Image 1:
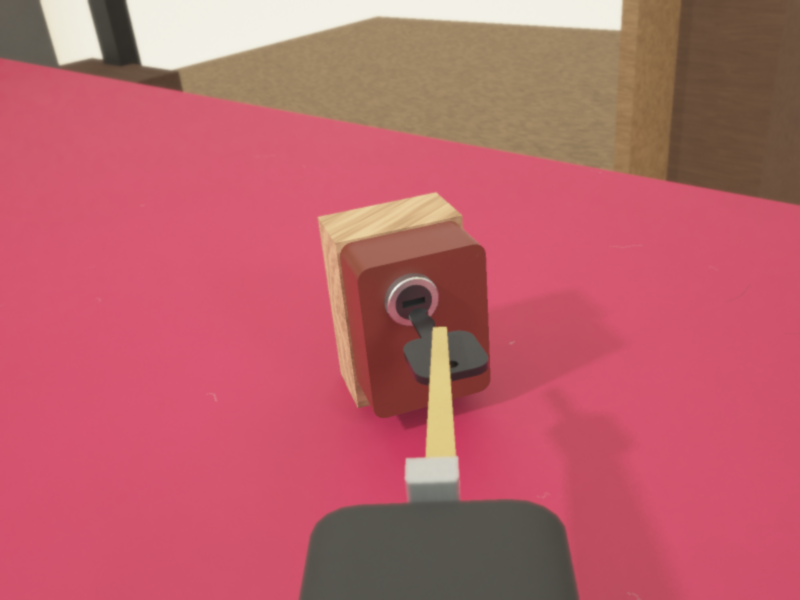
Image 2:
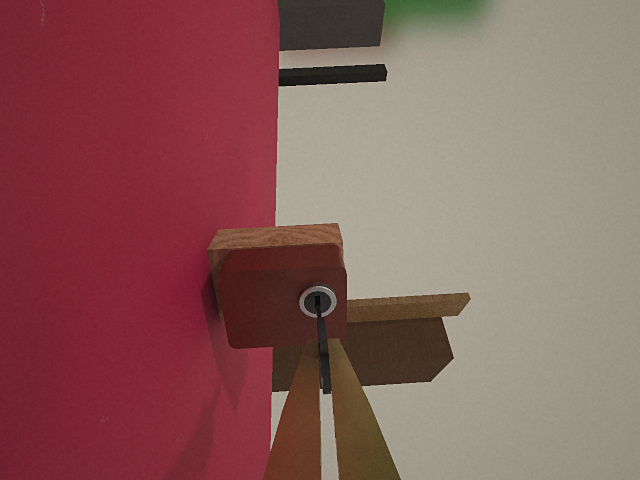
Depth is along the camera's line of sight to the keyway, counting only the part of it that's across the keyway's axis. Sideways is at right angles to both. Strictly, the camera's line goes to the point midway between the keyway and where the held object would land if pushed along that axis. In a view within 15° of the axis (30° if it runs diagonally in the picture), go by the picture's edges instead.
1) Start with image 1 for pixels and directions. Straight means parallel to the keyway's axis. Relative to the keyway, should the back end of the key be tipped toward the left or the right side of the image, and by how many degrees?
Toward the right side, 3 degrees
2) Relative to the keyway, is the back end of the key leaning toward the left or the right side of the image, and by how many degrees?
Toward the left side, 3 degrees
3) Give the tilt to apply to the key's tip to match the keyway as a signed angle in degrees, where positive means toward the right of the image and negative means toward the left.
-3°
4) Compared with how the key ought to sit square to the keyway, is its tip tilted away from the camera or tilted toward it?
Away from the camera
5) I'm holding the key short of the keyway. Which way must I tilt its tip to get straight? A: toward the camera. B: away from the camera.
A
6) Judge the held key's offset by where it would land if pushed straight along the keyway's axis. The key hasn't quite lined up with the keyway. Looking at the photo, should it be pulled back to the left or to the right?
It should be pulled back to the right.
